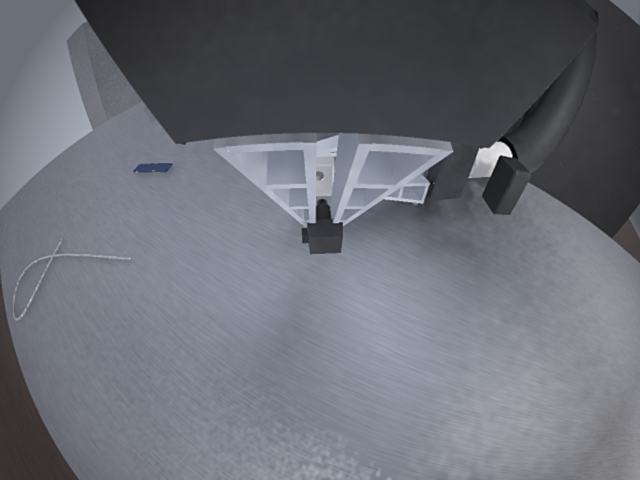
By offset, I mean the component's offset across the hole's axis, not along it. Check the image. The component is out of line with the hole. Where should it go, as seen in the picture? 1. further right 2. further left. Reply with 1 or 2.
2
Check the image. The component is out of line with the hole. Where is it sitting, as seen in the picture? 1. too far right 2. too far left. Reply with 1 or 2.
1
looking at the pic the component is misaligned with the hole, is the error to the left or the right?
to the right
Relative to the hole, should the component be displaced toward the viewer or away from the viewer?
Toward the viewer
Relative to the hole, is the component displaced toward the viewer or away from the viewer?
Away from the viewer
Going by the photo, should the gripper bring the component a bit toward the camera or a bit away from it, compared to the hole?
A bit toward the camera, 2 mm.
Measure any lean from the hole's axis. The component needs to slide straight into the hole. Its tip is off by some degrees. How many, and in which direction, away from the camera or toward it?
2.2 degrees, toward the camera.
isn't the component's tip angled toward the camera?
yes
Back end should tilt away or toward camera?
toward
